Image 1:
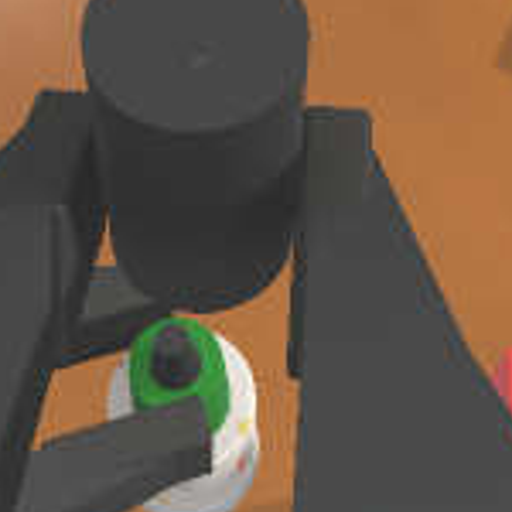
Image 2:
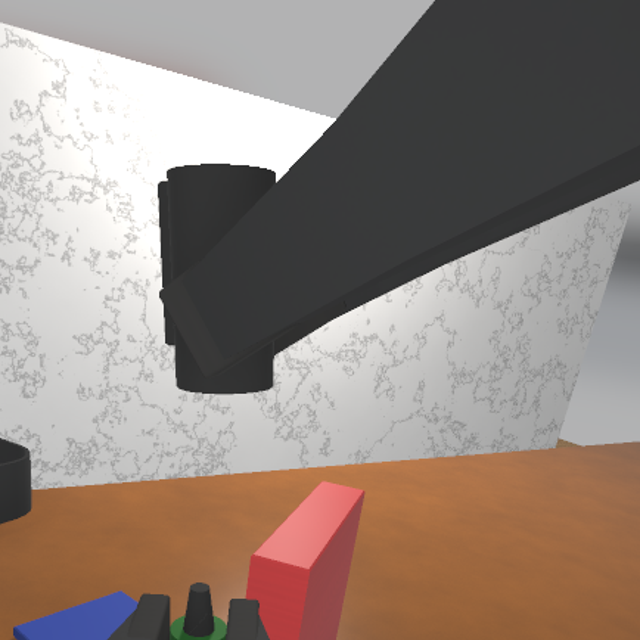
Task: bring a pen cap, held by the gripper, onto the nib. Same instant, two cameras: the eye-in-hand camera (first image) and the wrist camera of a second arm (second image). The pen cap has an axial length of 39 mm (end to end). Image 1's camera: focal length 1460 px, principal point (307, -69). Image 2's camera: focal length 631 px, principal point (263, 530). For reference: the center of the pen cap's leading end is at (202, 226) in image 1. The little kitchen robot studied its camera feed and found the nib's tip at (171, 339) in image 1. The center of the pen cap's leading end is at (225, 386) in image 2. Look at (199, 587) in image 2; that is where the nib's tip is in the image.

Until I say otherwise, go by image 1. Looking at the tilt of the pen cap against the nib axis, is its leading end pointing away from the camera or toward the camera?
Toward
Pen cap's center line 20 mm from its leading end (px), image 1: (199, 136)
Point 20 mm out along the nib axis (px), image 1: (162, 287)
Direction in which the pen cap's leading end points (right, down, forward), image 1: [-0.04, 0.60, 0.80]
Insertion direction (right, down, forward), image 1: [-0.02, 0.55, 0.83]
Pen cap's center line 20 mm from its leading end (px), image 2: (223, 282)
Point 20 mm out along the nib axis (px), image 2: (201, 505)
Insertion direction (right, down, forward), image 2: [-0.06, 0.91, 0.40]
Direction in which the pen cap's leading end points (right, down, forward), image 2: [-0.01, 0.93, 0.37]
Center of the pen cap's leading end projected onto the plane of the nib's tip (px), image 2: (218, 577)
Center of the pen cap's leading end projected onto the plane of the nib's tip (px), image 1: (215, 355)

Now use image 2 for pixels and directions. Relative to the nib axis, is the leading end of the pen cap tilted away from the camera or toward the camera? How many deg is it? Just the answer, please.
Toward, 2°
